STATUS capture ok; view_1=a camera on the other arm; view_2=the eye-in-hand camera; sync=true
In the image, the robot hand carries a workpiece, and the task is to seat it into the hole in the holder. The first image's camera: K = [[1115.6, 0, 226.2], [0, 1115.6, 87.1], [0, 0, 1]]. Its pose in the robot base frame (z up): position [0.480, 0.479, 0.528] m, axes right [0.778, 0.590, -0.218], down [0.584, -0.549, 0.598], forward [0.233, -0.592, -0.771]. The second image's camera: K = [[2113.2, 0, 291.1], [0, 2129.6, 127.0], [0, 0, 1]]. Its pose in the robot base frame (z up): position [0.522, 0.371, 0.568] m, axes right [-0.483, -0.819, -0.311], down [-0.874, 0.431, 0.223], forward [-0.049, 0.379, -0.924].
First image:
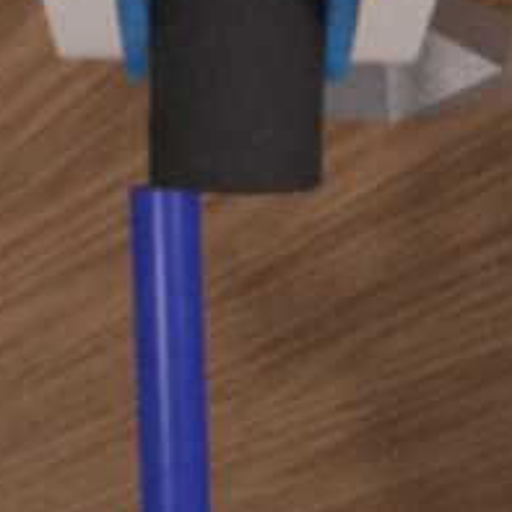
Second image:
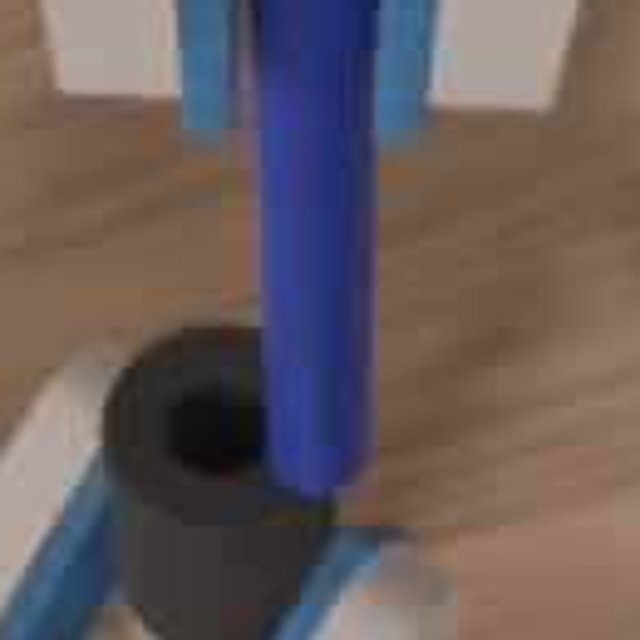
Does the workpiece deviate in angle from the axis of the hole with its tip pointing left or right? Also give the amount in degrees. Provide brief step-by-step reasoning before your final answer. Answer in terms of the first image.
Tip at (164,186)
20 mm back along its center line: (173,440)
If it were straight, that would be at (160,443)
The difference has a component of 12.5 px right
At about 12.82 px/mm, that's 12.5 / 12.82 = 1.0 mm
Its rear end leans asin(1.0 / 20) = 3° that way, so its tip points left
Answer: 3 deg left
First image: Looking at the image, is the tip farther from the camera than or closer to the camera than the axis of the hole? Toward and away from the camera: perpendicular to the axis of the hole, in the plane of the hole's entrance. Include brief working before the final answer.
The first image: tip at (164,186), hole at (234,186)
The second image: tip at (319,450), hole at (219,422)
Let g be the gap along the axis, d the offset away from the first image's camera, and s the offset to the right in the first image
s ≈ -5.4 mm
In the first image it looks 0.1 mm out along the axis: 1.0 g - 0.09 d = 0.1
In the second image it looks 5.3 mm across the axis (right is positive): 0.68 d - 0.73 s = 5.3
Solving: g = 0.3 mm, d = 2.0 mm
Answer: farther
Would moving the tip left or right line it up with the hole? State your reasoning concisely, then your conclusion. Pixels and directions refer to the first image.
Tip at (164,186), hole at (234,186)
Gap along the axis ≈ 0.3 mm
Pushed straight in, it lands at (164,182)
Its miss has a component of 70.3 px left
Scale that way ≈ 13.03 px/mm
Offset = 70.3 / 13.03 = 5.4 mm
Answer: right
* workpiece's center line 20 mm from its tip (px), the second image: (316,217)
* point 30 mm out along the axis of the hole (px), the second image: (200,73)
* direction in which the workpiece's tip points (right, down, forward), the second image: [0.02, 0.65, 0.76]
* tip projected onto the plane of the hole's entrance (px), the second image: (319,452)
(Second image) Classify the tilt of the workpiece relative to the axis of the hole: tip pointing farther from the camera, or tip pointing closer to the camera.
closer
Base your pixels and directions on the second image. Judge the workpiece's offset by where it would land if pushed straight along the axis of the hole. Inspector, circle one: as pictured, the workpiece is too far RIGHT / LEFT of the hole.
Right
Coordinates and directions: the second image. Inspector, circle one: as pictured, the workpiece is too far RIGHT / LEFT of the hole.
Right
